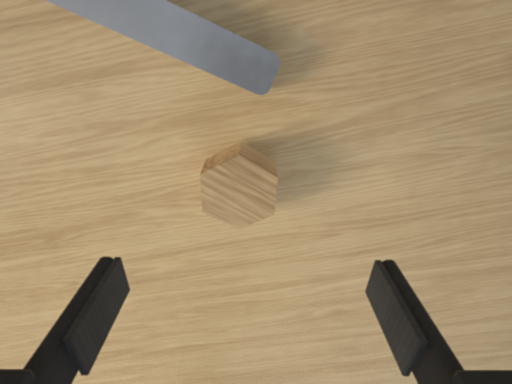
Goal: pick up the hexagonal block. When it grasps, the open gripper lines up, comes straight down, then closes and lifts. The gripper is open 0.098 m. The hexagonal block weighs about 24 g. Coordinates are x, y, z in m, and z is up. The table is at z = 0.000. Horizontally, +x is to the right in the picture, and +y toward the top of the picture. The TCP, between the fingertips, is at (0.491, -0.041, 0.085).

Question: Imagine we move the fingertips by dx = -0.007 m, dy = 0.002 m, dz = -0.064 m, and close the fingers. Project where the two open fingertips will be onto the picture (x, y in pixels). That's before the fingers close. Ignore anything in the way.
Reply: (156, 192) and (318, 194)

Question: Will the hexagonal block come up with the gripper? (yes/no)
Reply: yes

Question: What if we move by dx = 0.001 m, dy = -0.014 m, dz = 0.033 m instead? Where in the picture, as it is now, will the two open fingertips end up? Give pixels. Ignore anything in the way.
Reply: (98, 383) and (403, 383)

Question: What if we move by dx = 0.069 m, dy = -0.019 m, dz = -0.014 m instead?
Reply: (291, 279) and (490, 281)

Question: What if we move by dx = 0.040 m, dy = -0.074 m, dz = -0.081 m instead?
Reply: (240, 265) and (363, 266)

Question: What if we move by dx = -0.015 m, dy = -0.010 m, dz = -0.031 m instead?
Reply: (125, 243) and (314, 245)
